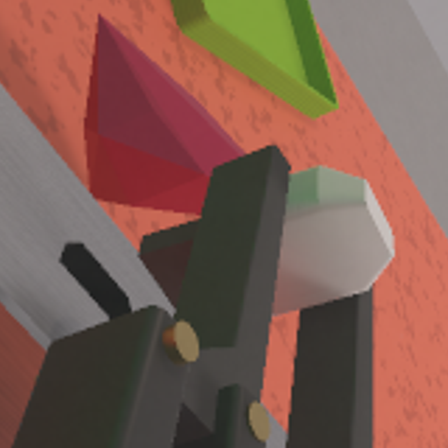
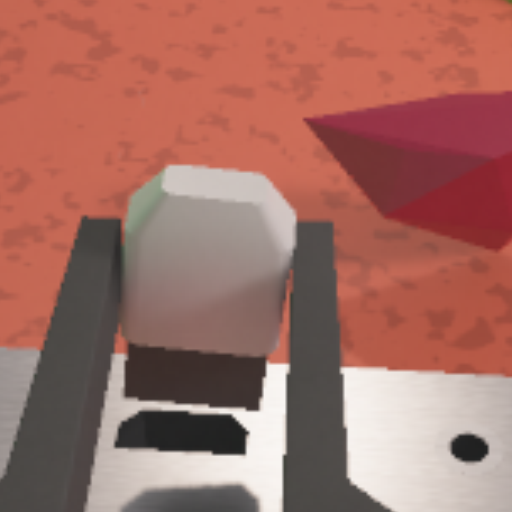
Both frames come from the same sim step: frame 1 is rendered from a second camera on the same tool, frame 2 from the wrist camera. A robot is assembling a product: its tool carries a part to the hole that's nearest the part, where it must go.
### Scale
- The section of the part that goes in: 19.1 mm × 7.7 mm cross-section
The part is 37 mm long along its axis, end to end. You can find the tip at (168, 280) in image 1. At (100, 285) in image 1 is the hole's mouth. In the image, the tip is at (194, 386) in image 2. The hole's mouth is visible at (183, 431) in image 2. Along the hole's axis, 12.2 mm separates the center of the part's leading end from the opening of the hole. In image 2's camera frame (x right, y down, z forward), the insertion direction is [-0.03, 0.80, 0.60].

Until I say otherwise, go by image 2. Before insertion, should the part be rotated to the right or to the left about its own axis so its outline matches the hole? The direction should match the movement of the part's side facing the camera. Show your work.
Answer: Across its tip, its midline runs from (126, 379) to (261, 392)
Matched to the hole, that would run from (127, 376) to (260, 395)
So it's rolled about 3° to the right
So: left
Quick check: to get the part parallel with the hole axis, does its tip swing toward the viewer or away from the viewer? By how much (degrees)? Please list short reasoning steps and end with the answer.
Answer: If it were straight, the part would be seen about 44° from end-on
It's seen about 44° from end-on
Its tail end leans 44 - 44 = 0°
So: 0°
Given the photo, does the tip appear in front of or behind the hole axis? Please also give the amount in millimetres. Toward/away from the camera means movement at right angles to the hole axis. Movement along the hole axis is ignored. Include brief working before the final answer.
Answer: Image 2: tip at (194, 386), hole at (183, 431)
Image 1: tip at (168, 280), hole at (100, 285)
Let g be the gap along the axis, d the offset away from image 2's camera, and s the offset to the right in image 2
s ≈ 1.9 mm
In image 2 it looks 6.1 mm out along the axis: 0.68 g + 0.74 d - 0.01 s = 6.1
In image 1 it looks 3.4 mm across the axis (down is positive): -0.68 d + 0.73 s = 3.4
Solving: g = 12.2 mm, d = -3.0 mm
So: in front, 3.0 mm
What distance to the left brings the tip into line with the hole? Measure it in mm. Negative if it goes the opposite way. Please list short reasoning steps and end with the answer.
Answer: Tip at (194, 386), hole at (183, 431)
Gap along the axis ≈ 12.2 mm
Pushed straight in, it lands at (197, 444)
Its miss has a component of 13.3 px to the right
Scale that way ≈ 6.81 px/mm
Offset = 13.3 / 6.81 = 2.0 mm
So: 2.0
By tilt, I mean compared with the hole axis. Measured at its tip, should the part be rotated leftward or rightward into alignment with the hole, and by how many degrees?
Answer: Rightward, 7°
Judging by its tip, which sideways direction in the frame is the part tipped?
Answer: Left
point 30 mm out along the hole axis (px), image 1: (257, 221)
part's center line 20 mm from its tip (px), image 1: (282, 247)
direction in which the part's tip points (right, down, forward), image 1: [-0.94, 0.28, 0.17]
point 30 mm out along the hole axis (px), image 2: (173, 279)
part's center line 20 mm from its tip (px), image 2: (205, 281)
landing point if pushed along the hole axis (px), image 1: (105, 305)
